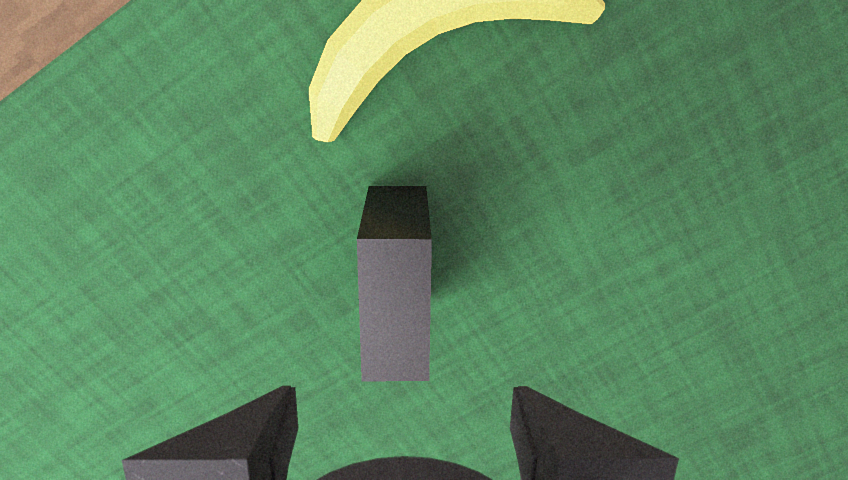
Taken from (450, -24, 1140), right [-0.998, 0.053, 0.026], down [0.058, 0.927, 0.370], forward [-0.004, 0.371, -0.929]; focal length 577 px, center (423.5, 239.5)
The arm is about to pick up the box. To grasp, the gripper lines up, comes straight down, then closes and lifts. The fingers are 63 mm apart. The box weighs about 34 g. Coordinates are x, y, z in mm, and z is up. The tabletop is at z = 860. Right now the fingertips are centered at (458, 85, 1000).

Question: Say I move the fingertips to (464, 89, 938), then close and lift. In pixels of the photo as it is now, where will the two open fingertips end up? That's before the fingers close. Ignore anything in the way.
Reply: (312, 317) and (471, 317)

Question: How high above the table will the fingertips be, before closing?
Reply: 78 mm

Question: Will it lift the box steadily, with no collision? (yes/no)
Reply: no
